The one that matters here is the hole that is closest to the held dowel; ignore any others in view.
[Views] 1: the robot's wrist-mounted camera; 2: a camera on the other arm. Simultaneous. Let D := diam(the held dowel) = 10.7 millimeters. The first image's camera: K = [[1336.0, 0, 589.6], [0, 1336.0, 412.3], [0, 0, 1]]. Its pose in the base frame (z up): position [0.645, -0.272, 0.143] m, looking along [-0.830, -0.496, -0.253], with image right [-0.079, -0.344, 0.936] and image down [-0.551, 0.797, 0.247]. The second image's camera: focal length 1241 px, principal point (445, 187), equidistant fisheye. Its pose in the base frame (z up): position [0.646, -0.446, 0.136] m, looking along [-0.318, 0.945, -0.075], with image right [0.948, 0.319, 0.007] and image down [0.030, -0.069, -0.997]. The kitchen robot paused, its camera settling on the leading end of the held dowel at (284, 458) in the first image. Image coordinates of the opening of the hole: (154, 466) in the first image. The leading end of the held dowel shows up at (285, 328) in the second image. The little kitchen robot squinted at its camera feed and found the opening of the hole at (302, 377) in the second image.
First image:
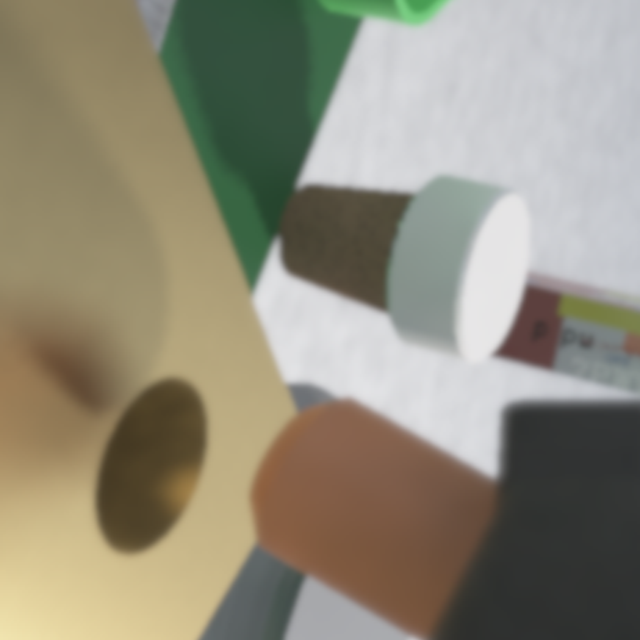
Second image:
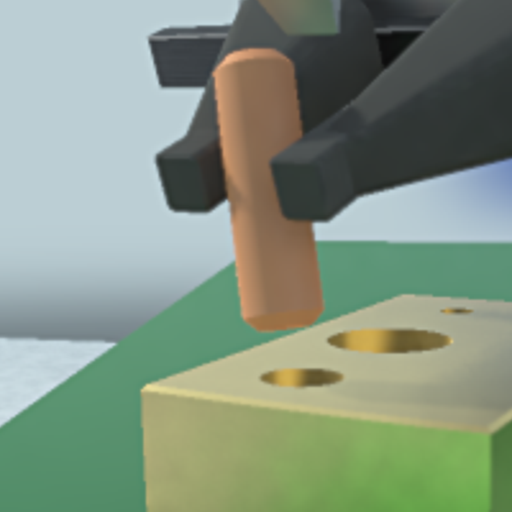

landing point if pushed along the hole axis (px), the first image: (185, 429)
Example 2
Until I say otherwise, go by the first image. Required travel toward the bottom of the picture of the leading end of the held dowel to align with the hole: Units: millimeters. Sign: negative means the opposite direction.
2.7
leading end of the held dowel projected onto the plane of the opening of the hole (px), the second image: (286, 382)
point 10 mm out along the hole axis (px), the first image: (298, 509)
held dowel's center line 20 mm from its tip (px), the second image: (266, 176)
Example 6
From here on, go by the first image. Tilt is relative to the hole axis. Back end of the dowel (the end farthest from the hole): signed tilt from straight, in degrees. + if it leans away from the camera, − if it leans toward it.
7°
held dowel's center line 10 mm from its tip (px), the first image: (422, 538)
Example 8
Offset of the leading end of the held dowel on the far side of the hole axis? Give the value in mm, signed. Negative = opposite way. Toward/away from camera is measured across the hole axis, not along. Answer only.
2.0
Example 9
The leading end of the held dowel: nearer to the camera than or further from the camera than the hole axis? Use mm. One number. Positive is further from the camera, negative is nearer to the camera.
2.0
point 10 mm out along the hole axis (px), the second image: (301, 303)
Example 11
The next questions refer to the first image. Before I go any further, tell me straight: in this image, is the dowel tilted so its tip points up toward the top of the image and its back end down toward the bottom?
Yes
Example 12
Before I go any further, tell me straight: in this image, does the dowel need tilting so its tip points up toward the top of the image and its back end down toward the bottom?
No
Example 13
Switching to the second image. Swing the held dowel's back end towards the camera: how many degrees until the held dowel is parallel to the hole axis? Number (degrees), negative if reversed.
14
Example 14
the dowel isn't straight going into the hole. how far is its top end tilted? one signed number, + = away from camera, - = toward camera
+14°
